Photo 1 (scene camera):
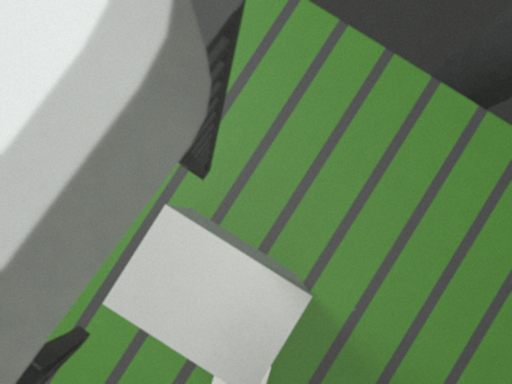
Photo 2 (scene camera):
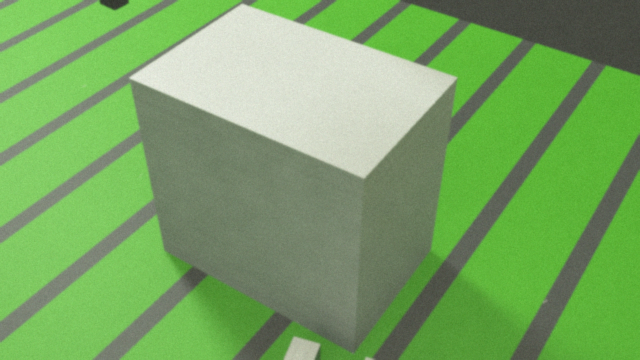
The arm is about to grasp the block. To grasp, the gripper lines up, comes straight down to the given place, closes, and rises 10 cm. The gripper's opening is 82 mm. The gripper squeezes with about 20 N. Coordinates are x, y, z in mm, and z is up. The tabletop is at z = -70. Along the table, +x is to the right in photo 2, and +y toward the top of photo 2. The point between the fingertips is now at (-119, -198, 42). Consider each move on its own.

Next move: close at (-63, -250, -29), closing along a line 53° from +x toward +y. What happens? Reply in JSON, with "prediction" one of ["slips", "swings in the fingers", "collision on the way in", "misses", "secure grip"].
{"prediction": "secure grip"}

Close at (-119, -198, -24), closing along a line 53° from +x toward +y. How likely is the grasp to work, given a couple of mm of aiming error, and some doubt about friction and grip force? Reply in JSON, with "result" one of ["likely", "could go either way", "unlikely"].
{"result": "could go either way"}

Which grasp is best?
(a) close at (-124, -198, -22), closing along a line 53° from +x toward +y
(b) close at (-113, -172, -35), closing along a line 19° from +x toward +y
(a)
